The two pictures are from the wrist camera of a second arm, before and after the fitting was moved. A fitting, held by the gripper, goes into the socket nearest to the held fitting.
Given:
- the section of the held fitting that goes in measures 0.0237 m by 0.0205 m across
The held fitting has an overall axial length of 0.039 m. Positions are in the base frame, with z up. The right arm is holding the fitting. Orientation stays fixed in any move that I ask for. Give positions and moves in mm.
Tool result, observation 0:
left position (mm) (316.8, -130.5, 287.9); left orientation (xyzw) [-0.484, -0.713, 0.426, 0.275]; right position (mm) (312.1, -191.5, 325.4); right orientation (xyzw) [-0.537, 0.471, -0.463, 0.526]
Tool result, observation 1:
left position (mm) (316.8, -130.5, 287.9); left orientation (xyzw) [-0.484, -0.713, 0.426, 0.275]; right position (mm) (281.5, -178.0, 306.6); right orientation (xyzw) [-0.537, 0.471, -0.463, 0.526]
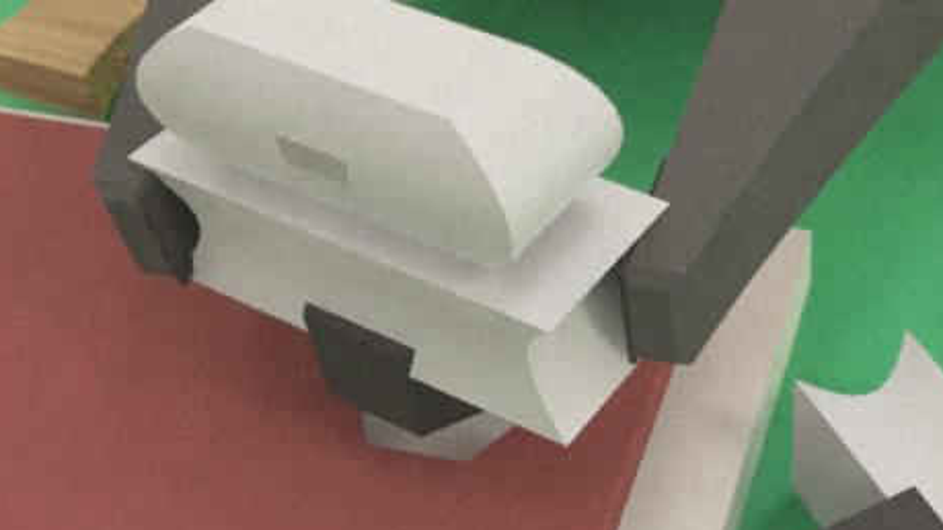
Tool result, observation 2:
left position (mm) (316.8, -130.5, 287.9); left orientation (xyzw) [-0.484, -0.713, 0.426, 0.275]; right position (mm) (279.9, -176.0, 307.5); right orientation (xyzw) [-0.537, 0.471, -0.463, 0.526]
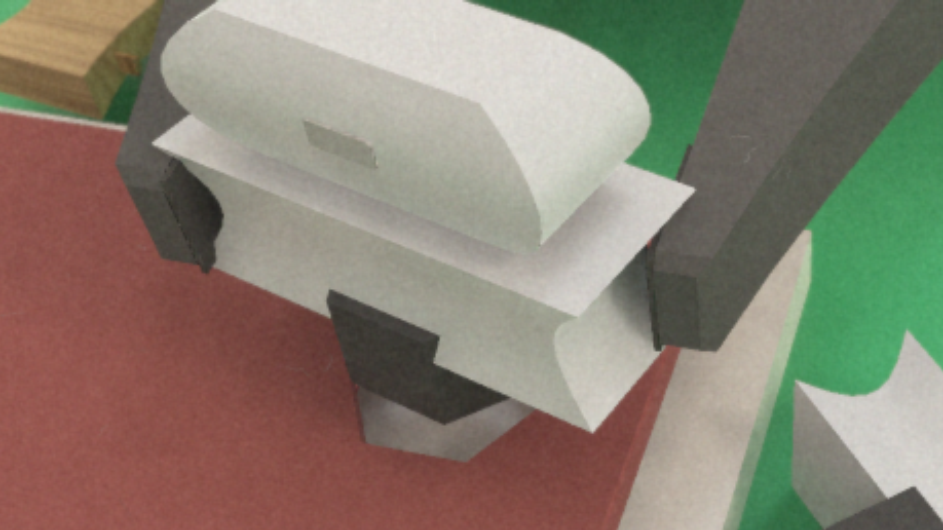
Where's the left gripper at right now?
(316.8, -130.5, 287.9)
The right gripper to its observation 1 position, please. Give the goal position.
(281.5, -178.0, 306.6)
